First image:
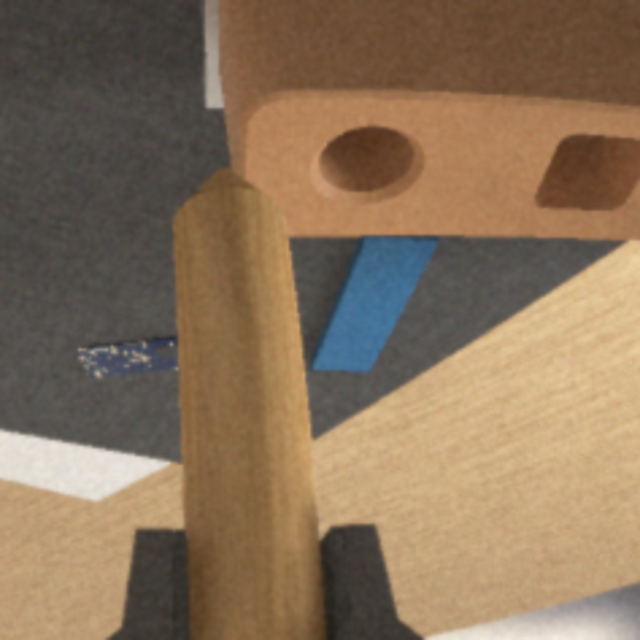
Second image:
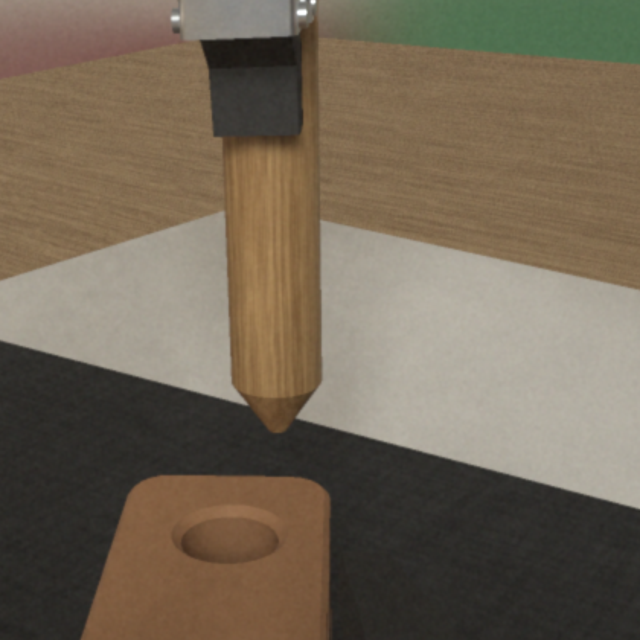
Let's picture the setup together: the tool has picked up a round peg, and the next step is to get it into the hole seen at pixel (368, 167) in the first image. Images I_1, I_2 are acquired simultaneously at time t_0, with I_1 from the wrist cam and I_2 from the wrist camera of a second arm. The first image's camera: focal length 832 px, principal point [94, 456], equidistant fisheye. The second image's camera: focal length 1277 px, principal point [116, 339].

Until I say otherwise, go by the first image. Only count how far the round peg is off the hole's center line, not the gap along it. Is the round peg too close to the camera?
Yes.
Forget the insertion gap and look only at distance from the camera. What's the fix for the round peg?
Move it away from the camera.
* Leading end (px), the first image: [224, 175]
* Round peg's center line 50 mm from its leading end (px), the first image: [244, 414]
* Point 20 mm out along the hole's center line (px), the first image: [386, 243]
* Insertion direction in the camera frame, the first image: [0.01, -0.92, 0.39]
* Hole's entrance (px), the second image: [229, 533]
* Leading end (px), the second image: [277, 429]
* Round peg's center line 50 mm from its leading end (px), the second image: [272, 215]
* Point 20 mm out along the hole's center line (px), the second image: [225, 446]
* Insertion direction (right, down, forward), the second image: [0.07, 0.93, 0.36]
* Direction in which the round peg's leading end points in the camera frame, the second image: [0.07, 0.93, 0.35]
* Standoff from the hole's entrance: 0.0094 m
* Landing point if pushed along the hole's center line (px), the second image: [278, 466]
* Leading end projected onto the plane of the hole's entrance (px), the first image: [220, 140]
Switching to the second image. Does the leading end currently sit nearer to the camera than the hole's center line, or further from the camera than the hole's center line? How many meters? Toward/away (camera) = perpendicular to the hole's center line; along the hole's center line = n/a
Further, 0.0299 m
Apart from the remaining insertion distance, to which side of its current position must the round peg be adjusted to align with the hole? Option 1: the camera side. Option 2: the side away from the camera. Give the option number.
1
